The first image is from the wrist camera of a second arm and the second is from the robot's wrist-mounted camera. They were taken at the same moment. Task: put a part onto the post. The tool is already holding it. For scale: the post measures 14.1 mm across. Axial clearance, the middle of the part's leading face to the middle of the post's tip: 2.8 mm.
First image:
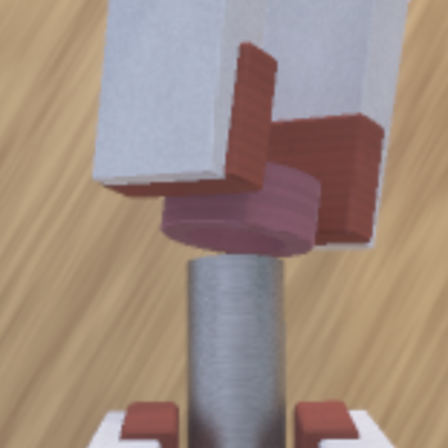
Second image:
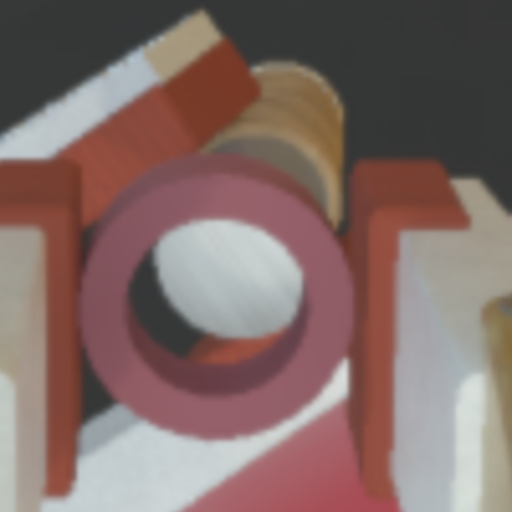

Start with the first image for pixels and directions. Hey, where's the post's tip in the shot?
(235, 263)
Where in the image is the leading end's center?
(236, 240)
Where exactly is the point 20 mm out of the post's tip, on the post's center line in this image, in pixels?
(234, 124)
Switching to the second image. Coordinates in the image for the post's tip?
(240, 255)
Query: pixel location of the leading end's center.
(214, 280)
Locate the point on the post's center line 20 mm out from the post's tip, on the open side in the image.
(228, 295)
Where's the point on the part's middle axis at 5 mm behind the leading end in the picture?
(215, 296)
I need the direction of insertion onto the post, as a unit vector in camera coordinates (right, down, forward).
[0.07, -0.11, 0.99]
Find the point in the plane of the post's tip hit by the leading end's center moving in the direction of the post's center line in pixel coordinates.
(216, 275)
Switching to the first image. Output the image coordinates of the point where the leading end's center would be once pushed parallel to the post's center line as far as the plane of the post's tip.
(236, 260)
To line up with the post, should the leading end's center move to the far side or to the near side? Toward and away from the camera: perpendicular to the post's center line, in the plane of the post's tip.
Far side
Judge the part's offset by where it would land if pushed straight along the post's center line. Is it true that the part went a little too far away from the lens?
No
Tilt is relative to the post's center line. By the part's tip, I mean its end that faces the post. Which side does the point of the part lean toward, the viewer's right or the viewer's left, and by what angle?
The viewer's left, 7°
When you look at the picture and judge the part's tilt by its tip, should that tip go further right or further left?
The tip should go further right.
